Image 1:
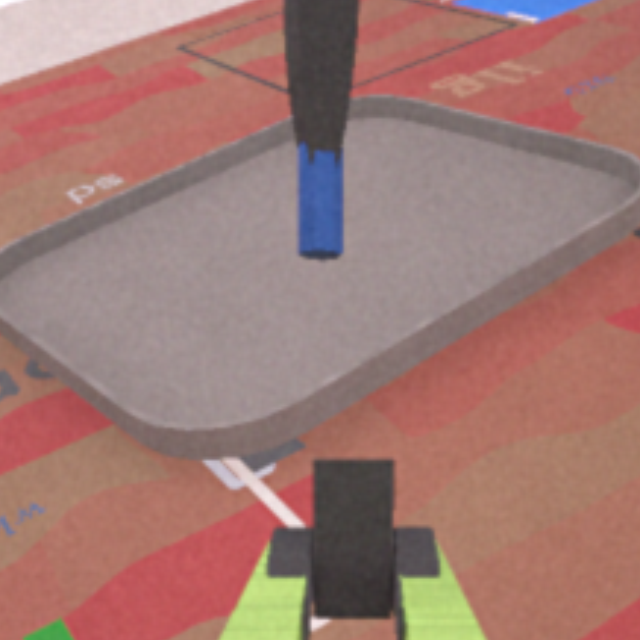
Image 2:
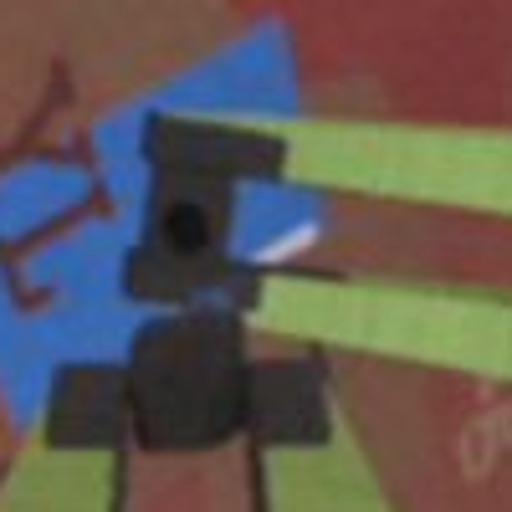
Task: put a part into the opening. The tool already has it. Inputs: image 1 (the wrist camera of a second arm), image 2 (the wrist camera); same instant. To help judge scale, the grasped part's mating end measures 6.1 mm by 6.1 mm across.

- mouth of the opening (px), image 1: x=353, y=458
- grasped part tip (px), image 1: x=320, y=255
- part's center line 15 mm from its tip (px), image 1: x=320, y=139
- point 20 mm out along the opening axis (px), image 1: x=354, y=321
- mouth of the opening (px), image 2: x=185, y=230
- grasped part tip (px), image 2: x=207, y=311
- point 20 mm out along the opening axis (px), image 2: x=182, y=254
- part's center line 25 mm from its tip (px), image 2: x=195, y=355
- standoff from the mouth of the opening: 28.3 mm
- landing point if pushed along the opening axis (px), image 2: x=208, y=270
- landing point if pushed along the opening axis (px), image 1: x=321, y=459

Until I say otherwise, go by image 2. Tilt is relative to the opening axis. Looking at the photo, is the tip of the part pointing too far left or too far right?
It's pointing too far right.

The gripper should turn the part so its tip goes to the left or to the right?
So the tip goes to the left.

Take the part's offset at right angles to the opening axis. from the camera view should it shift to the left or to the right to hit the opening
to the left

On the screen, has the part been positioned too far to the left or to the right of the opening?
It has been positioned too far to the right.

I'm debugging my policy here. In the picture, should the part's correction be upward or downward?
Upward

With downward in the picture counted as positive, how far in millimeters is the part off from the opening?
+5.4 mm
